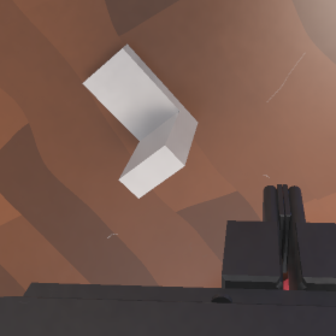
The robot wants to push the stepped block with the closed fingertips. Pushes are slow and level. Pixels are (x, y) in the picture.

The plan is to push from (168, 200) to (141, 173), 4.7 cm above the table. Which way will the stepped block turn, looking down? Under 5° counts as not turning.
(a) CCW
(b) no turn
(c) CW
c
